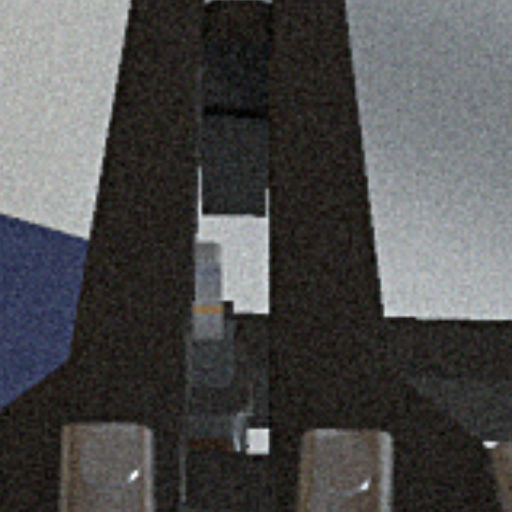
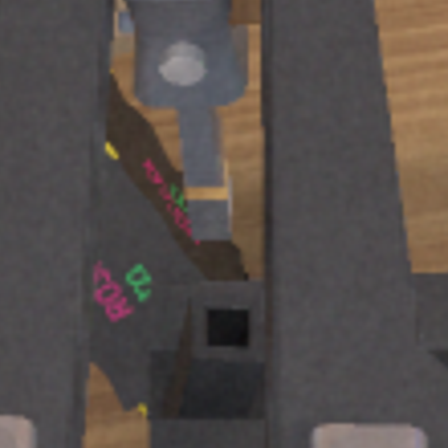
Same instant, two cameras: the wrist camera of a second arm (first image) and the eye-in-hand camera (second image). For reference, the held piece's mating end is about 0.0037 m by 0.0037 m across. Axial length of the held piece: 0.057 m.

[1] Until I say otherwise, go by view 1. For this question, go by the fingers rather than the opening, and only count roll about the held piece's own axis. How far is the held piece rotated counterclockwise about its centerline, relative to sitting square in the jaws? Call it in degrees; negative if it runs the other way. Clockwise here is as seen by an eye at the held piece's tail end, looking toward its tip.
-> 0.0

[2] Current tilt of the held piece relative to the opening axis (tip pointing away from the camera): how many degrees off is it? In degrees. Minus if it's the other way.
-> -13.0

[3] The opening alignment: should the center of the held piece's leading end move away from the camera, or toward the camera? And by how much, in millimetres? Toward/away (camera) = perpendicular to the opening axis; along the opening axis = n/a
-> toward, 3.0 mm

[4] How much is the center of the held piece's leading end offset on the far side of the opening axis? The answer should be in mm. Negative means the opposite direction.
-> 3.0
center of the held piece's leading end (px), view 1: (206, 250)
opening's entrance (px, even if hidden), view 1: (235, 194)
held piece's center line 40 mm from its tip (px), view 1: (206, 438)
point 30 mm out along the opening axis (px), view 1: (232, 399)
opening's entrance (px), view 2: (228, 326)
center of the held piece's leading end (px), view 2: (213, 230)
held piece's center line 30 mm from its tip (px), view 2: (186, 24)
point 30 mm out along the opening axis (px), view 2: (281, 136)
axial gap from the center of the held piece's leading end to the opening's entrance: 10.6 mm
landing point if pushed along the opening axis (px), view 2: (197, 294)
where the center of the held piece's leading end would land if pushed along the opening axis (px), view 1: (206, 175)
